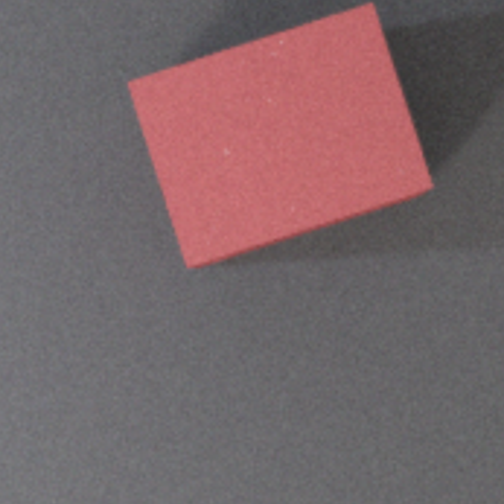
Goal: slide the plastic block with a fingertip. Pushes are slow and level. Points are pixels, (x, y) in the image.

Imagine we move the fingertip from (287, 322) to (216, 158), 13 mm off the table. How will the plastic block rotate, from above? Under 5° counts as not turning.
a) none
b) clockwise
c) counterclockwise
b
